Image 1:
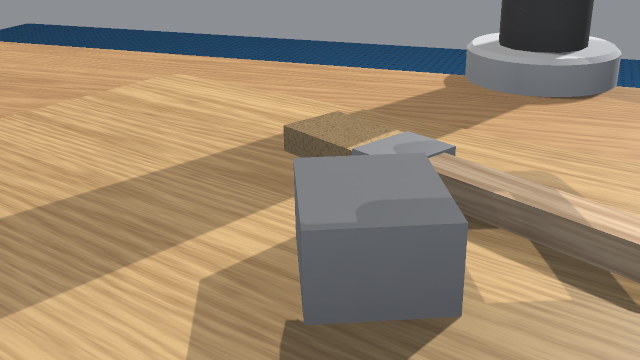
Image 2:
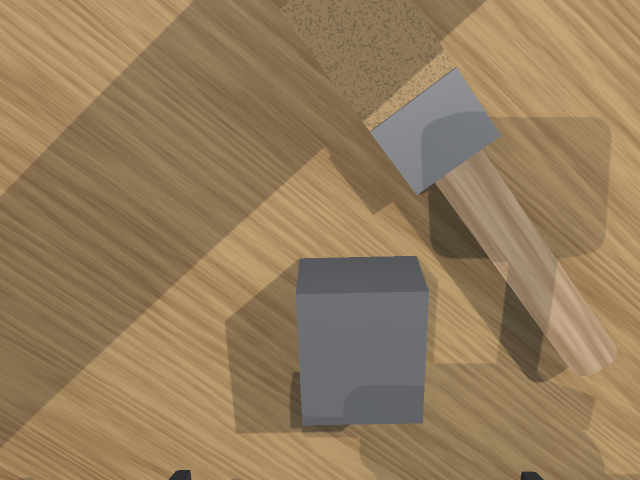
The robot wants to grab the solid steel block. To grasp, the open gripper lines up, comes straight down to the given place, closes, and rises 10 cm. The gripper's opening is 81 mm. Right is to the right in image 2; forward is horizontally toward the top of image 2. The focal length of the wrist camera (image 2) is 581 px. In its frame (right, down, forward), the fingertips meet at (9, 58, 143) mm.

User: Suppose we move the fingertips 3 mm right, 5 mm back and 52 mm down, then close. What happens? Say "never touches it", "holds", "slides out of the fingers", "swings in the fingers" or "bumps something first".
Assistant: never touches it

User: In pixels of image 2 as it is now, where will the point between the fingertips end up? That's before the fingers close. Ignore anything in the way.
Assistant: (357, 368)

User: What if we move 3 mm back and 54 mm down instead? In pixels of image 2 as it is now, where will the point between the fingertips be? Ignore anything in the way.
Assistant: (347, 358)

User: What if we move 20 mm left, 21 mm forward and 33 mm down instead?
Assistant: (282, 329)

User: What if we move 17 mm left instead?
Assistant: (285, 475)

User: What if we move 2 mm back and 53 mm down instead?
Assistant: (347, 359)
